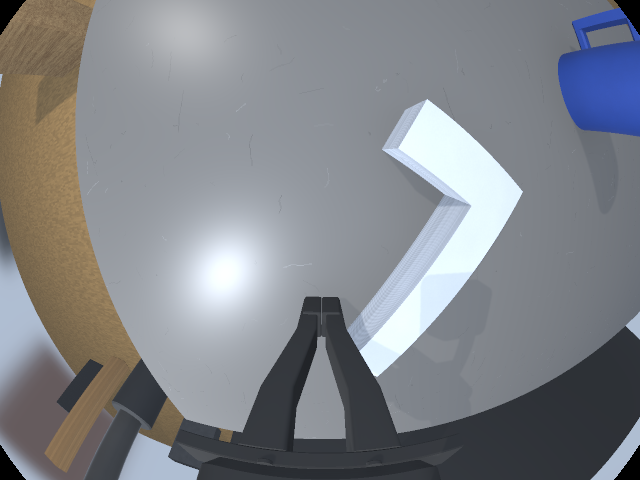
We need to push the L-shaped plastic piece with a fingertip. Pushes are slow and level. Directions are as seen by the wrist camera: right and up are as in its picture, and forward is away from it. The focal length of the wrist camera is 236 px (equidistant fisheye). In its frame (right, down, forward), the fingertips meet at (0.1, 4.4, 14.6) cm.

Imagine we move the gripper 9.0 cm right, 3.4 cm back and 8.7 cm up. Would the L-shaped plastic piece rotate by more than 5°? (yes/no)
yes

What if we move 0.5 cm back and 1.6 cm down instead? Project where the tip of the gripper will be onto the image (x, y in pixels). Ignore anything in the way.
(321, 334)

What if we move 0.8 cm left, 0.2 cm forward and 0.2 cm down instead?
(309, 311)

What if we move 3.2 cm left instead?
(272, 308)

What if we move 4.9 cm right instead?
(395, 306)
